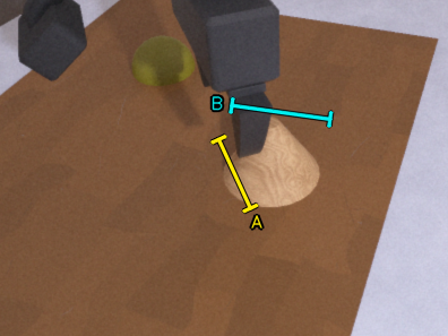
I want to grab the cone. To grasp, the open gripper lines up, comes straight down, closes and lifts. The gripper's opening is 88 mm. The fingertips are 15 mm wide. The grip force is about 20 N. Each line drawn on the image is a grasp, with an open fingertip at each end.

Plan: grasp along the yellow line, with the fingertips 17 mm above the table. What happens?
A finger catches its edge, and pushes it aside.
